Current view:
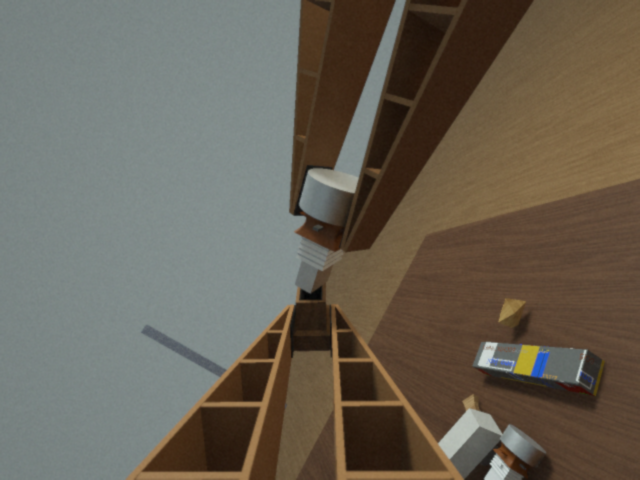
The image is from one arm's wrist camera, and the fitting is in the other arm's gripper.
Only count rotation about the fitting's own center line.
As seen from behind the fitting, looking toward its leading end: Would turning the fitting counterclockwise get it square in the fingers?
no
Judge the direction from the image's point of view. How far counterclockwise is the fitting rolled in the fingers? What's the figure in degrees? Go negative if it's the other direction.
20
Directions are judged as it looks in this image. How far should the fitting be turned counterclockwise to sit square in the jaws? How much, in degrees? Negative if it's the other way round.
-20
